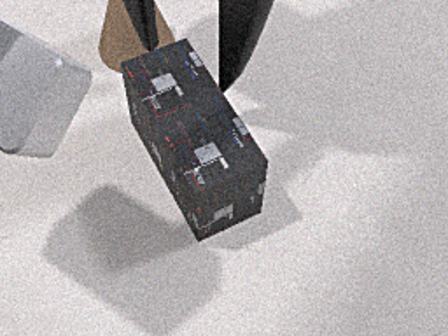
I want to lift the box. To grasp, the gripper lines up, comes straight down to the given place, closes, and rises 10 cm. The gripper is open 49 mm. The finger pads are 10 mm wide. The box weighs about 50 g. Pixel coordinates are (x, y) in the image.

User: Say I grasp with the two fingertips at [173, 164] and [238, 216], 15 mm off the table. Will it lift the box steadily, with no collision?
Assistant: No.
